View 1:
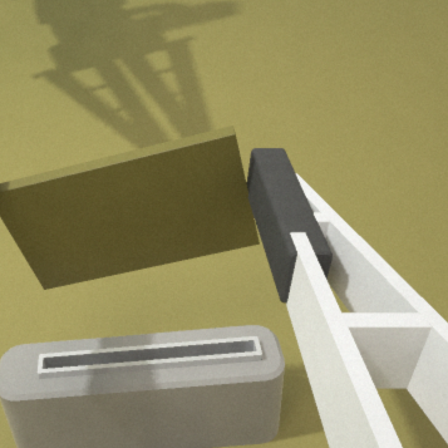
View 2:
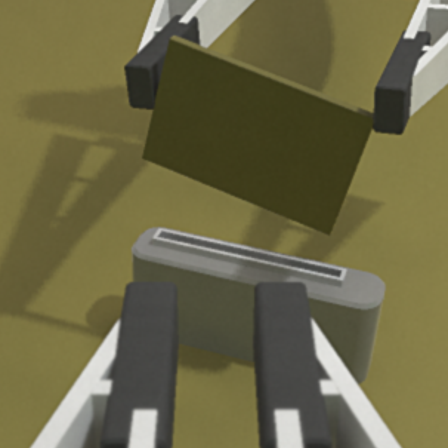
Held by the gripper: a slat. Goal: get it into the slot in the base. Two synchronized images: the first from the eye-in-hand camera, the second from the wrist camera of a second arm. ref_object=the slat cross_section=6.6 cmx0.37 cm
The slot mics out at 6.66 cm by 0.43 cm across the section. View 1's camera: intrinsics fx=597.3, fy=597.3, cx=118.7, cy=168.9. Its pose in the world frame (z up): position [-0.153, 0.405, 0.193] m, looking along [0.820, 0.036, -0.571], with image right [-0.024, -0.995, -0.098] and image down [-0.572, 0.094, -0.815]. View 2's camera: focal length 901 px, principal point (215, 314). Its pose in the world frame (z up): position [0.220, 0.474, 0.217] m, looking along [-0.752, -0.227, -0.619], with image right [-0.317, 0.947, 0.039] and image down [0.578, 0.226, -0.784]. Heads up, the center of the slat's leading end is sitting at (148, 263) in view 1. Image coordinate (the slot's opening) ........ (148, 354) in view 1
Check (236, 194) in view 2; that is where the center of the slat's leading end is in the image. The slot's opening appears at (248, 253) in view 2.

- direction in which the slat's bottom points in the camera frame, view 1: [0.29, 0.73, 0.62]

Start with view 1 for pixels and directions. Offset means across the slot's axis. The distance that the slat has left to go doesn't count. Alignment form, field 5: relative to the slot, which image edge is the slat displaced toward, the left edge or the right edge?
Right edge
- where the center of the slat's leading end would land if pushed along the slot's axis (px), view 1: (154, 327)

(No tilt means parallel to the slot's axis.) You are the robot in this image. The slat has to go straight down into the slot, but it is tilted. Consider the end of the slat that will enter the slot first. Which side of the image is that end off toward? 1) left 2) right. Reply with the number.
2

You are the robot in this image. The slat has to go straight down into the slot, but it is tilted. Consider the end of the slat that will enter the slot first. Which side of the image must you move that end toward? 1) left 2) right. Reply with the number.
1
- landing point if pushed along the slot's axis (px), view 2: (231, 267)
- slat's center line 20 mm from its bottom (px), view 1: (129, 217)

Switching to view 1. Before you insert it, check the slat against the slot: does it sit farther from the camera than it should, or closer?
Farther

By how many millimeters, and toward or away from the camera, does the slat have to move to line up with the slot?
10.3 mm toward the camera.
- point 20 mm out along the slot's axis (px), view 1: (143, 310)
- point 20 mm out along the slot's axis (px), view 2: (251, 204)

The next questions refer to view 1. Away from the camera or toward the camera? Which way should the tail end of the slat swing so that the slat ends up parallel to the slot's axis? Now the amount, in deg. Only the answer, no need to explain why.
away, 4°

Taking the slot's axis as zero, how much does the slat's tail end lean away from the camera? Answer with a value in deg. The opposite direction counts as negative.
-4
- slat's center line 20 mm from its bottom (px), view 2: (253, 139)
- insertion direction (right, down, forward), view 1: [0.10, 0.81, 0.57]

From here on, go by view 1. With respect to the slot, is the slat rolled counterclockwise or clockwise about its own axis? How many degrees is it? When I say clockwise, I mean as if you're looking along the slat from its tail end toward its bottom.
clockwise, 1°

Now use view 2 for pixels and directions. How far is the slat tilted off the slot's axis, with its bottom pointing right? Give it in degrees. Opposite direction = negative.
-12

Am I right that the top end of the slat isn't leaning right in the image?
No
